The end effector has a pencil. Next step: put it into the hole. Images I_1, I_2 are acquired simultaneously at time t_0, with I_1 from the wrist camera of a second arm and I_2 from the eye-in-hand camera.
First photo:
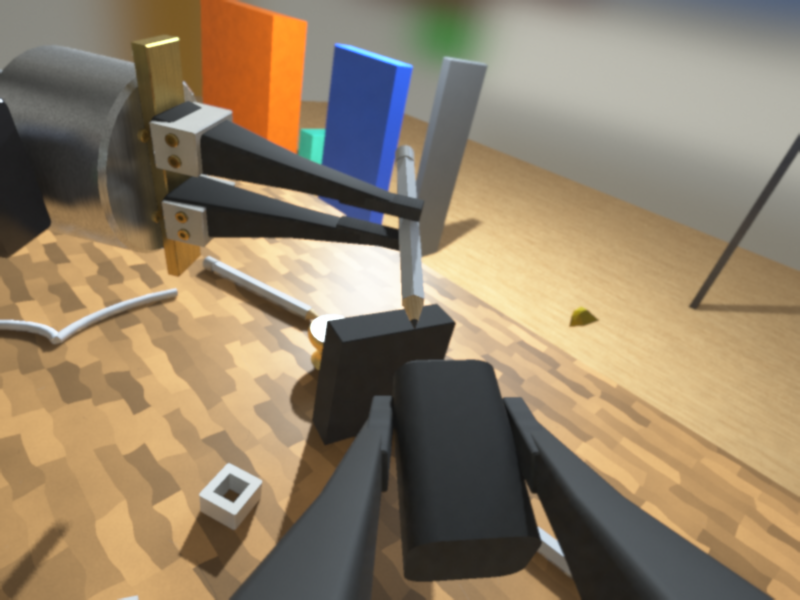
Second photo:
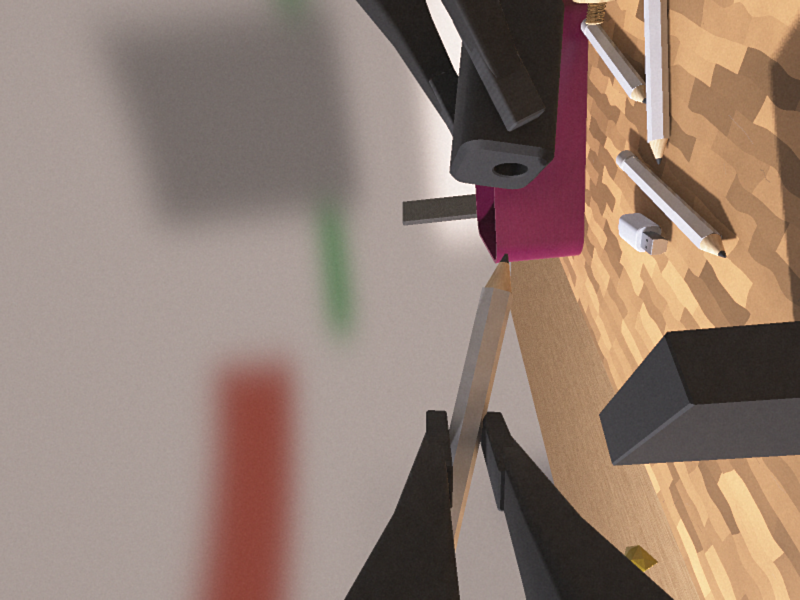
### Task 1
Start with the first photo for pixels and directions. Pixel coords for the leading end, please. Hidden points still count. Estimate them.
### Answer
(414, 327)

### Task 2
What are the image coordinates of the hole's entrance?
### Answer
(434, 391)

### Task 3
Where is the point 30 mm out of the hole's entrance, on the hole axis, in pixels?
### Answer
(423, 319)

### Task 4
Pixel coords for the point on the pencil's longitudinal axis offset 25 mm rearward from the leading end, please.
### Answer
(411, 273)

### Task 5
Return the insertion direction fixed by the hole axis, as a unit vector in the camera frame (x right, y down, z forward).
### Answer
[0.07, 0.69, -0.72]

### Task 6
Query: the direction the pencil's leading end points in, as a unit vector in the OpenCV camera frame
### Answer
[0.03, 0.78, -0.63]

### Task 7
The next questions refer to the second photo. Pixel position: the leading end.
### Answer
(506, 253)

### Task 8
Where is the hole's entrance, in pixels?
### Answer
(510, 170)

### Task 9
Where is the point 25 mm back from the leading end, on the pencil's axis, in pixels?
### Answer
(486, 340)

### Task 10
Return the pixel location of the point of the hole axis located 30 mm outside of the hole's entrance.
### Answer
(502, 269)

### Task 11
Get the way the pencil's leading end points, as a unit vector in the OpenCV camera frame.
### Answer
[0.24, -0.97, 0.09]

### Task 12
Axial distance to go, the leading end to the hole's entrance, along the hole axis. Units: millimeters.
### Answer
26.2 mm

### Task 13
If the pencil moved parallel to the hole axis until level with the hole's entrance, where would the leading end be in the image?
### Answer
(513, 165)

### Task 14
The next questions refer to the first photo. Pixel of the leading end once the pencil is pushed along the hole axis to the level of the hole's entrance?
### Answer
(422, 391)

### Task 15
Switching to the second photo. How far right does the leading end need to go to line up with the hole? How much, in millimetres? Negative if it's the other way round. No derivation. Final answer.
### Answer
-0.7

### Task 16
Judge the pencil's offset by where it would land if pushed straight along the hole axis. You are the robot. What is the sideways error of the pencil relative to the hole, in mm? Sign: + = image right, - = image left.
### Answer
+0.7 mm

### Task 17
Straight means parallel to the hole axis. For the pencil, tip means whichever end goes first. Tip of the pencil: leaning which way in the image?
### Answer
Right

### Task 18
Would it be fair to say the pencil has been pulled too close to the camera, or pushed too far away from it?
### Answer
pulled

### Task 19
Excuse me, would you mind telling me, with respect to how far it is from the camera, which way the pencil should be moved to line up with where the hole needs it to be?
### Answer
Farther from the camera
